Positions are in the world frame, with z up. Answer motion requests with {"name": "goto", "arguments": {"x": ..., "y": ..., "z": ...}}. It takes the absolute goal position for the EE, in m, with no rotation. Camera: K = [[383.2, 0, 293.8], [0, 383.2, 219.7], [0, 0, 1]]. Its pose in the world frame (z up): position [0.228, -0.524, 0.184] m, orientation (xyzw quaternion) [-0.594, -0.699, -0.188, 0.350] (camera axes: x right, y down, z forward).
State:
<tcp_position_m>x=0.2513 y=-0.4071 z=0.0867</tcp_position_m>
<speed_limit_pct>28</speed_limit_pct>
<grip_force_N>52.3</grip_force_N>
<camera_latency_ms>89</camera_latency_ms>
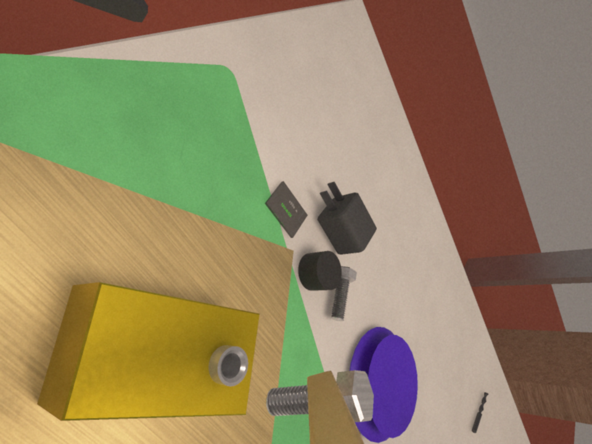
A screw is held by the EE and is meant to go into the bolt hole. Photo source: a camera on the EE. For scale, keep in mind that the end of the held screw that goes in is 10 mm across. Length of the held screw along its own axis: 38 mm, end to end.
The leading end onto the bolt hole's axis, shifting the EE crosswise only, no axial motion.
{"name": "goto", "arguments": {"x": 0.2407, "y": -0.4093, "z": 0.0867}}
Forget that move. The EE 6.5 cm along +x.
{"name": "goto", "arguments": {"x": 0.3163, "y": -0.4071, "z": 0.0867}}
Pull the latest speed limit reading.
28%
